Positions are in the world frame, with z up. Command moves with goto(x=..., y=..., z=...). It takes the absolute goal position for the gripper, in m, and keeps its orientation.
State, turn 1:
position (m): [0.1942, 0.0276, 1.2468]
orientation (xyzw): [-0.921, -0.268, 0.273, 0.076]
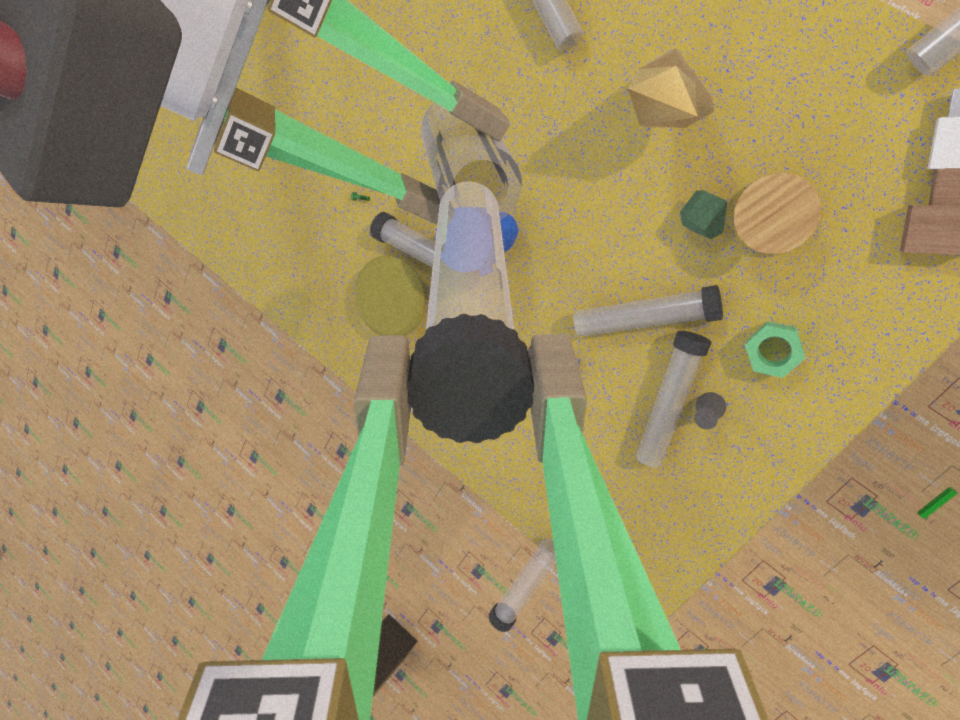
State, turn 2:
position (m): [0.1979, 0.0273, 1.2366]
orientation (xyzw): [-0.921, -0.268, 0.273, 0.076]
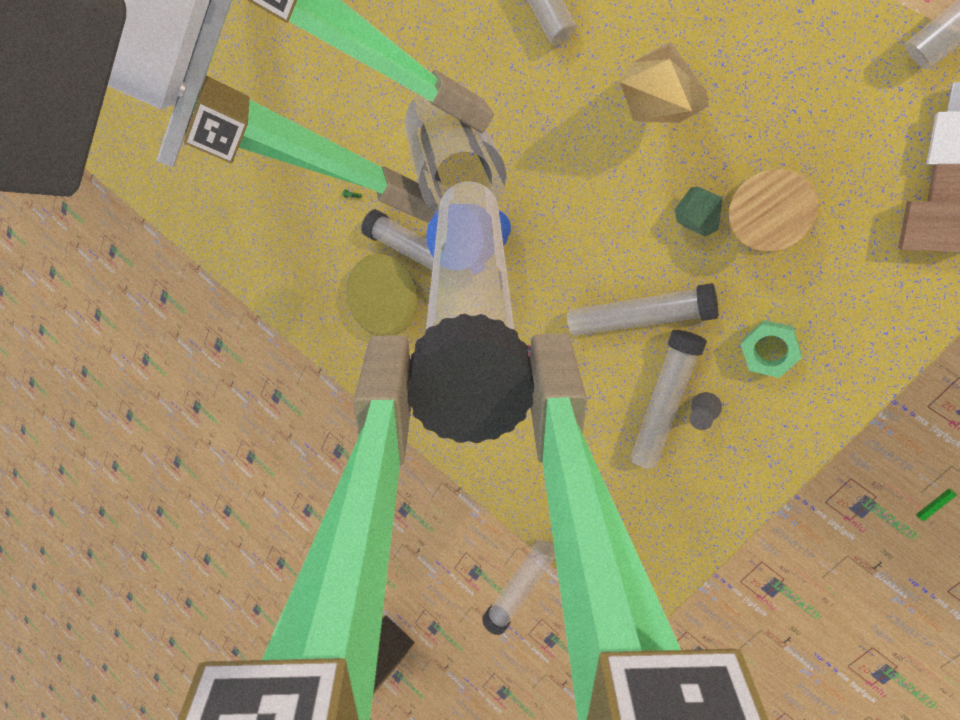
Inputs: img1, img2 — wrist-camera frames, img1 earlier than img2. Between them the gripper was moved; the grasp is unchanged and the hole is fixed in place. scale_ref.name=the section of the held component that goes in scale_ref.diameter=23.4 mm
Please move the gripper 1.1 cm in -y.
goto(x=0.1979, y=0.0163, z=1.2366)
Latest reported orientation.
[-0.921, -0.268, 0.273, 0.076]
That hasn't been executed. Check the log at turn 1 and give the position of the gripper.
[0.1942, 0.0276, 1.2468]
